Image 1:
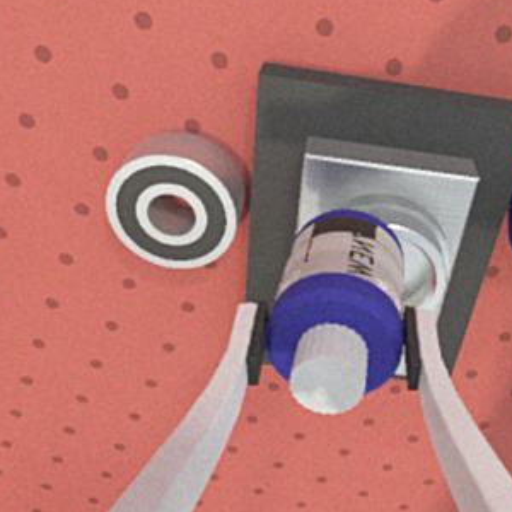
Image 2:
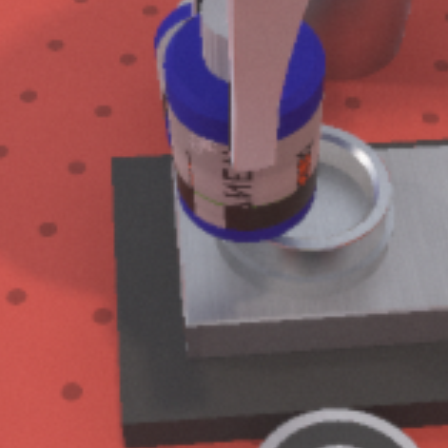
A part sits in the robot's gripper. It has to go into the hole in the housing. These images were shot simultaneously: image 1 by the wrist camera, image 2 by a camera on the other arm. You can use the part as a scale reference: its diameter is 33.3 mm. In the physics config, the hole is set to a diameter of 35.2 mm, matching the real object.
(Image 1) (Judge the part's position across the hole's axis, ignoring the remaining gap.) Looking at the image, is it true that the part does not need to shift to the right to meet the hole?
No
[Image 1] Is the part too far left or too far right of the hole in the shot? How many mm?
Left, 10.0 mm
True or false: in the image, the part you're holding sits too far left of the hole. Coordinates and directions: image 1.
True
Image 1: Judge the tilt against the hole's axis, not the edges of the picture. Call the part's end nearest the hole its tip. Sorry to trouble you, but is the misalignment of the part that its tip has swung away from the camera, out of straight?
Yes
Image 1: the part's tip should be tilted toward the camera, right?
yes
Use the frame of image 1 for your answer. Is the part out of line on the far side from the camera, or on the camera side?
On the camera side, 19.3 mm.
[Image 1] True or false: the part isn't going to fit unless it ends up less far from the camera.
False
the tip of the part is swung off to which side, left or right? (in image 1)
right
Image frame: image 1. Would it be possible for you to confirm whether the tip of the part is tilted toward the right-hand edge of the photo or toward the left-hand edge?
It is tilted toward the right-hand edge.
